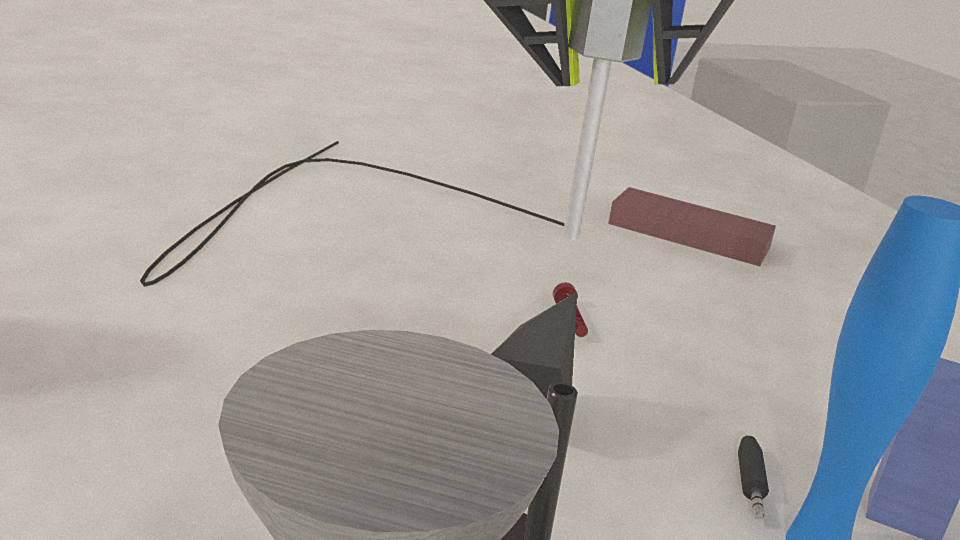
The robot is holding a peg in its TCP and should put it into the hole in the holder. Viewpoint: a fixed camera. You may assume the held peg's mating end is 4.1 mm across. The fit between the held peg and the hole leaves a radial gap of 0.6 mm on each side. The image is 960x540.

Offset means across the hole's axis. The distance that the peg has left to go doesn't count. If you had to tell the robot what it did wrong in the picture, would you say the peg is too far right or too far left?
I'd say it's too far left.

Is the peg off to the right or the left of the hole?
It's off to the left.
